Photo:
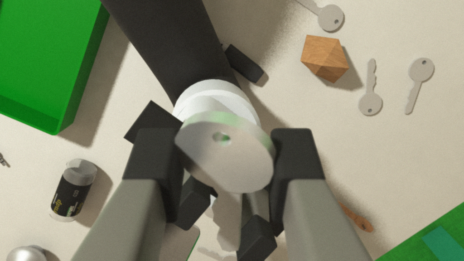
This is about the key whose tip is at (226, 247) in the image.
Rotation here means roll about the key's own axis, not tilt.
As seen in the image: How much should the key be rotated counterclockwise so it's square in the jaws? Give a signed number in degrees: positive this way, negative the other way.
17
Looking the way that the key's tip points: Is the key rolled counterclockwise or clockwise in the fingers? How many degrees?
clockwise, 17 deg
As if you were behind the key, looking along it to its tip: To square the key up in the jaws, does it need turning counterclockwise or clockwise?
counterclockwise
